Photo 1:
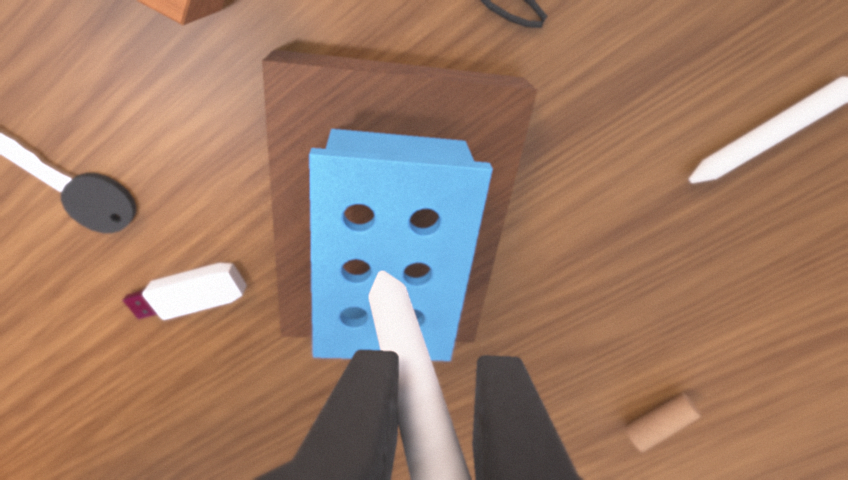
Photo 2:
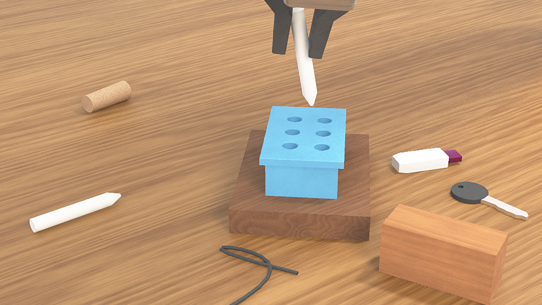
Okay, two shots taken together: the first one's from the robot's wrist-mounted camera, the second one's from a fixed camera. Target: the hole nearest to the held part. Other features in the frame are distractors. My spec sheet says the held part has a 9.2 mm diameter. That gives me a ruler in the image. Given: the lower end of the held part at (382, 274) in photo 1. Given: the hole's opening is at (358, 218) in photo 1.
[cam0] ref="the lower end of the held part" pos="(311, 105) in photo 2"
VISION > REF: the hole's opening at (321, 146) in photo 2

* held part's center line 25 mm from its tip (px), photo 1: (402, 345)
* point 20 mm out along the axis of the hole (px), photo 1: (355, 256)
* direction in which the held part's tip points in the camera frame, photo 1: [-0.25, -0.53, 0.81]
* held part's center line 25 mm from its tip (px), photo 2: (305, 68)
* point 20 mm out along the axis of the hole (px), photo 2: (322, 118)
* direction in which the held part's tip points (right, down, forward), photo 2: [0.17, 0.88, 0.45]
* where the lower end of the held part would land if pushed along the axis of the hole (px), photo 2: (310, 147)
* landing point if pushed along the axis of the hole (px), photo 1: (382, 216)
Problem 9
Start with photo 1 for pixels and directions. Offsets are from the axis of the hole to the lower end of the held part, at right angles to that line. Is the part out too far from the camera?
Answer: No
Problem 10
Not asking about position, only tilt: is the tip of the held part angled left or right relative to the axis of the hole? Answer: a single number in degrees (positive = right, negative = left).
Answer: -10
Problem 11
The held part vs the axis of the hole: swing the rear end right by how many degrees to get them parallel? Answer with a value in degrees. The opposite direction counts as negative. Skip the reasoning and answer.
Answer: -10
